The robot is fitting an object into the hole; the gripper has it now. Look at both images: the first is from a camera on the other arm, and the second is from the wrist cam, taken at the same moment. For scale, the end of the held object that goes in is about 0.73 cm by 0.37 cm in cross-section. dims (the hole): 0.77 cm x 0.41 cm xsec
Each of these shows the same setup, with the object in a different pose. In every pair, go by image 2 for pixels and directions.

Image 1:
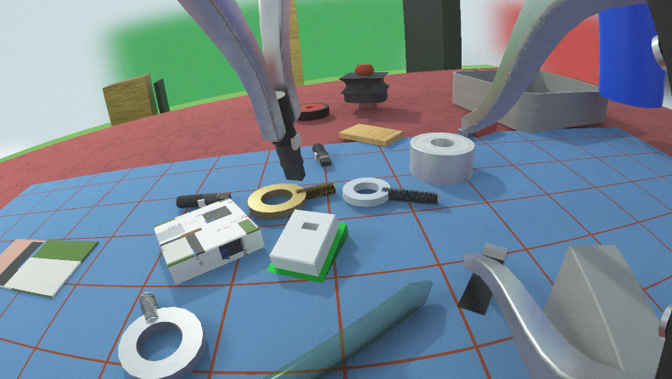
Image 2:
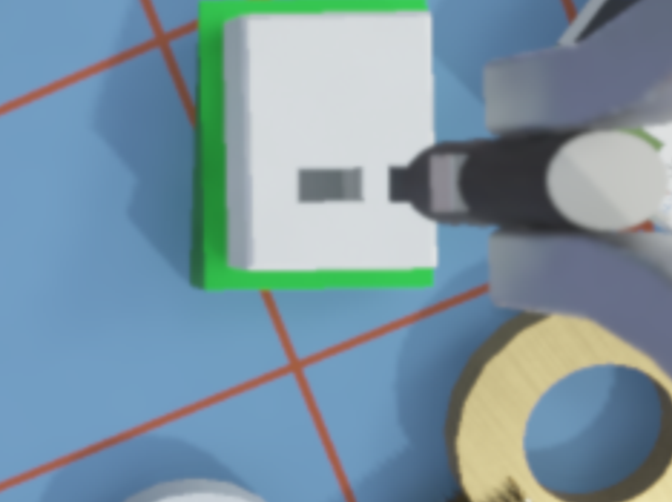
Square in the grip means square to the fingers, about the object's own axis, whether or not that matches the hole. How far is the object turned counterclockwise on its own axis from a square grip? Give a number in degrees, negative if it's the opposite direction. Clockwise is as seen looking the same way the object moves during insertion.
0
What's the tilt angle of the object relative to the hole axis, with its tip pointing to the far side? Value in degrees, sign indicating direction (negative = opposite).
0
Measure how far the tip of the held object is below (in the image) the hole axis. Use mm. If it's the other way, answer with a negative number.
0
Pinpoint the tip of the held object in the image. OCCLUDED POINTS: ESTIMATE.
(424, 183)

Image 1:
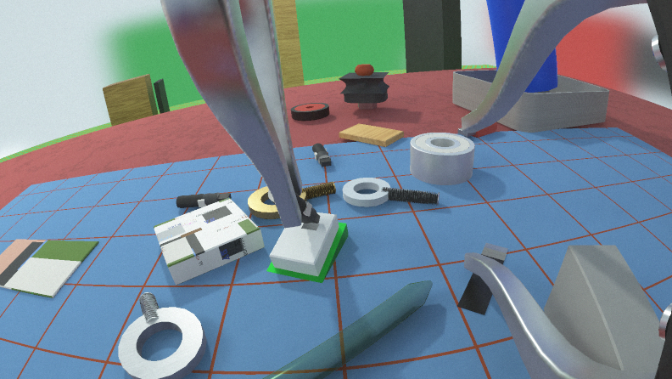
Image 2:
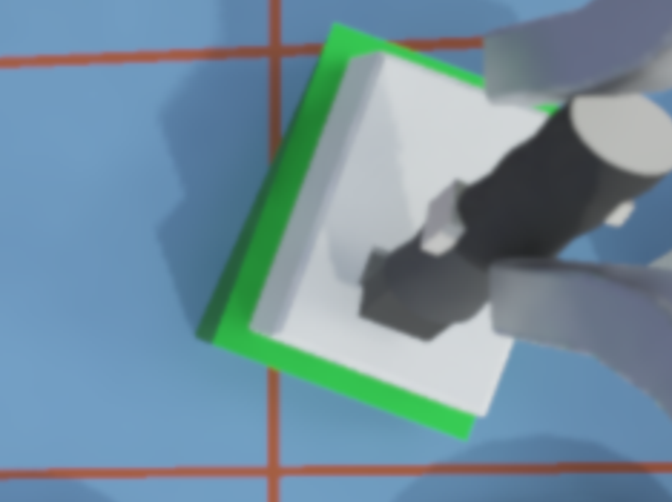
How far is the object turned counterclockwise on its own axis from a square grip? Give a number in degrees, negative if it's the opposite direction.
-25
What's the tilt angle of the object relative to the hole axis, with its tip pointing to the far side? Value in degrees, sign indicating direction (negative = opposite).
-6
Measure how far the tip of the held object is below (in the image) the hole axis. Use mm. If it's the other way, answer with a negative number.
4
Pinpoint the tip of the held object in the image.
(394, 314)

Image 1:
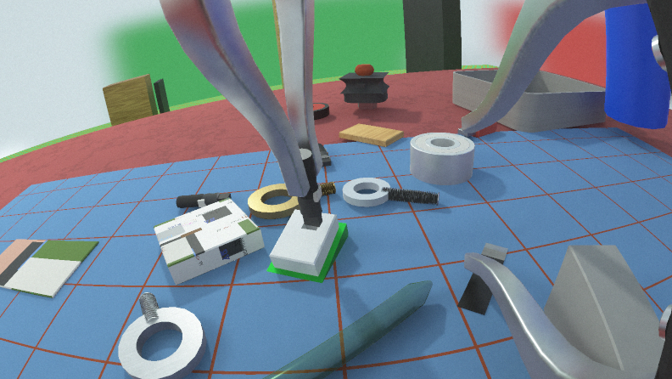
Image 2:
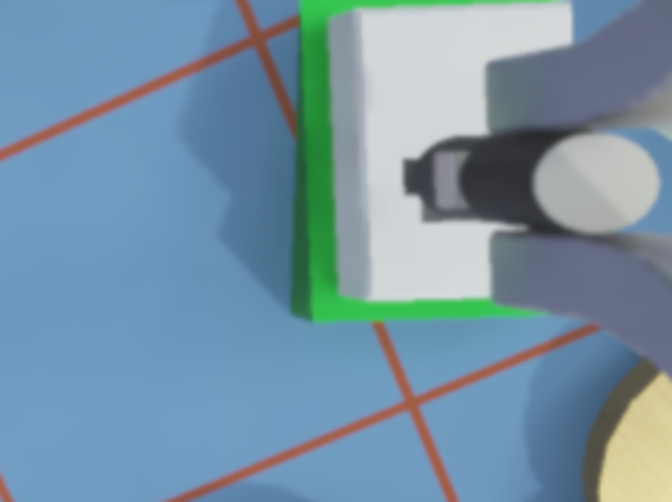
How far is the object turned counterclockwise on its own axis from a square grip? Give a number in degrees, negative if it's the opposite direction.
0
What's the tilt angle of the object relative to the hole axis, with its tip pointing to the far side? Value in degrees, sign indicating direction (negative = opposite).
3
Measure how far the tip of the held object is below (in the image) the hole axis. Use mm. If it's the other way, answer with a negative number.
-3
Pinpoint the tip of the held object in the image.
(439, 176)

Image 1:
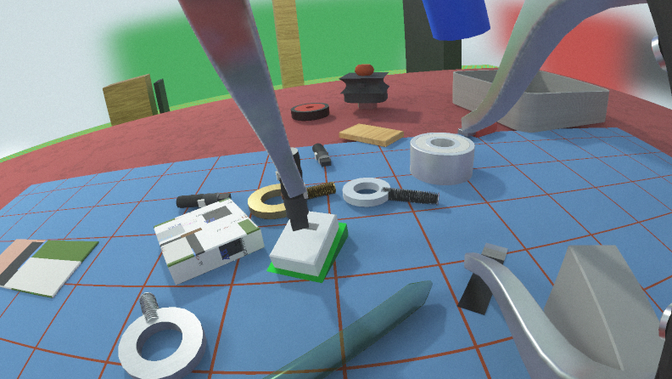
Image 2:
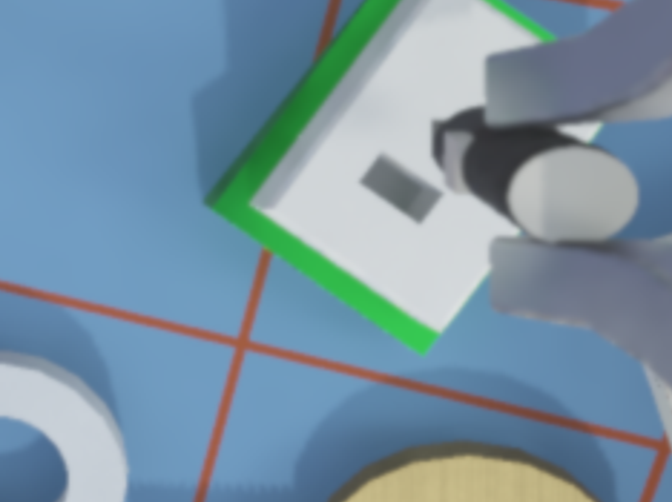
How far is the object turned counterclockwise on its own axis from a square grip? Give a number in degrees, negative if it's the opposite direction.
-1
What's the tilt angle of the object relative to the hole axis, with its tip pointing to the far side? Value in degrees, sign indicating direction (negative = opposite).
4
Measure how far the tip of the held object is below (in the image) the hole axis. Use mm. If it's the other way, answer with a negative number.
-6
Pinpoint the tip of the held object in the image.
(469, 137)

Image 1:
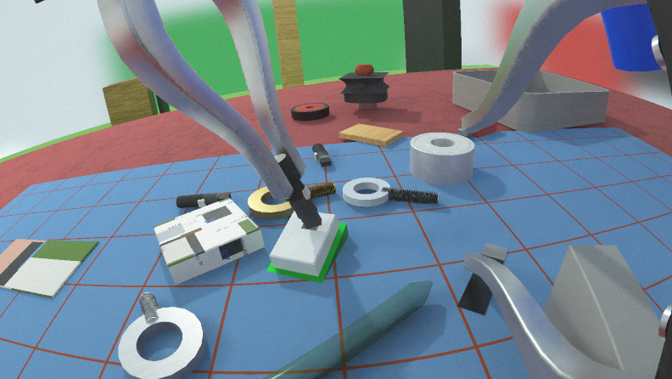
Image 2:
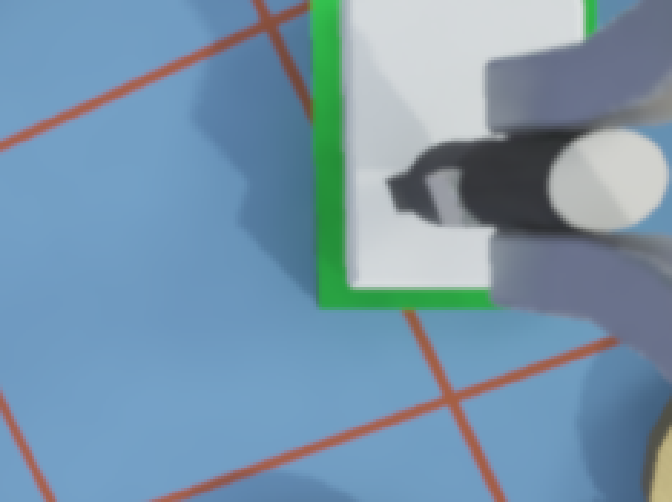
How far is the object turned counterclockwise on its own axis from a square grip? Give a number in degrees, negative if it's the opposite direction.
19
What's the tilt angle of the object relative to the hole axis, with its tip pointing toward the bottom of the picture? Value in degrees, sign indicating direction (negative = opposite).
0
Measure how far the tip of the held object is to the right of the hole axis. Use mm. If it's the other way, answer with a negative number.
-3
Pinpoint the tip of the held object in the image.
(424, 183)

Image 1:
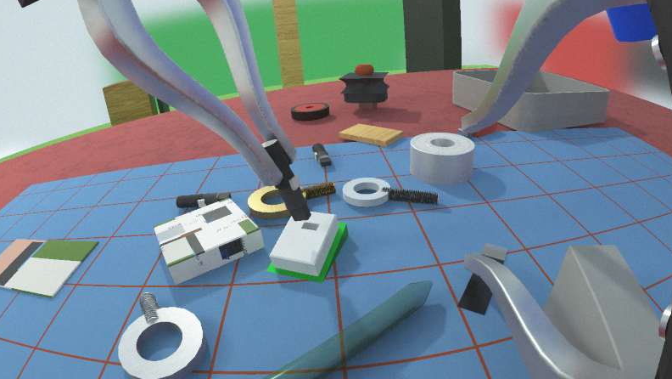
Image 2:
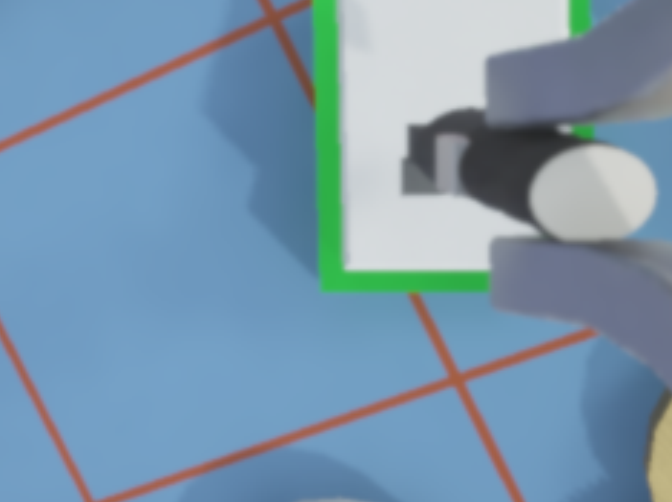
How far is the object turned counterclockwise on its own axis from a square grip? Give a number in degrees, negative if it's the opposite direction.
1
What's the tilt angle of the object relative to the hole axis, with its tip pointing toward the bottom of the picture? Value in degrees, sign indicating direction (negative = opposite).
-8
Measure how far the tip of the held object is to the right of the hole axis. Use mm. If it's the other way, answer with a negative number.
0
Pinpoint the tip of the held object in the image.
(443, 140)
